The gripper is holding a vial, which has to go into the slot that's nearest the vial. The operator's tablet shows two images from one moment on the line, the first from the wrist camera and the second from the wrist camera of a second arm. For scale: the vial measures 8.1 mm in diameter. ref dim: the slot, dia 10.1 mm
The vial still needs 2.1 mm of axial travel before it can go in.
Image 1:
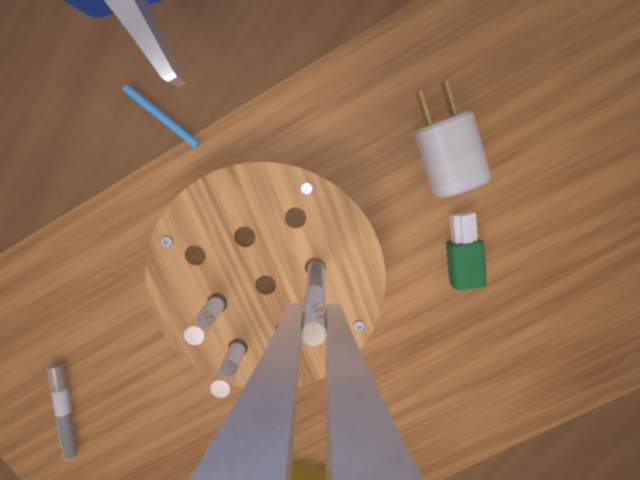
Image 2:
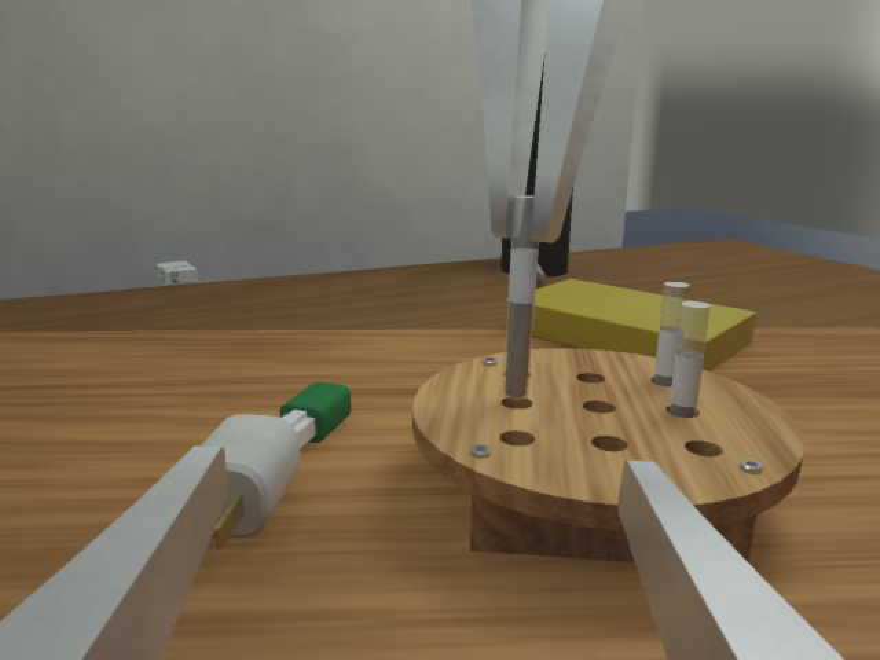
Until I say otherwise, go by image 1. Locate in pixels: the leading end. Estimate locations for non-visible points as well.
x=316, y=268
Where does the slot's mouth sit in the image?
x=315, y=267
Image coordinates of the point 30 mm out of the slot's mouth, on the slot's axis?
x=314, y=288
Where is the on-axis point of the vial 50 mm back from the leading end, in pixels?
x=314, y=315
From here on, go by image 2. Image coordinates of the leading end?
x=515, y=396
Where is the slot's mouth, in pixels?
x=517, y=402
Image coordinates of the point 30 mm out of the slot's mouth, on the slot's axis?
x=521, y=312
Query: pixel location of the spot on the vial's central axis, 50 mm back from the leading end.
x=525, y=240
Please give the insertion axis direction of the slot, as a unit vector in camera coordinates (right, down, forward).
[-0.01, 0.96, 0.30]
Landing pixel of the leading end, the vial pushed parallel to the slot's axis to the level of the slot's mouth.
x=515, y=402
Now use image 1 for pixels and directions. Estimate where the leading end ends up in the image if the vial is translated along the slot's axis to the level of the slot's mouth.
x=316, y=267
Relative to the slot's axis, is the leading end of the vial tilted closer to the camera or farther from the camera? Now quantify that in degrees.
closer, 2°
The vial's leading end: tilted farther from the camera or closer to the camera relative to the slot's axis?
closer
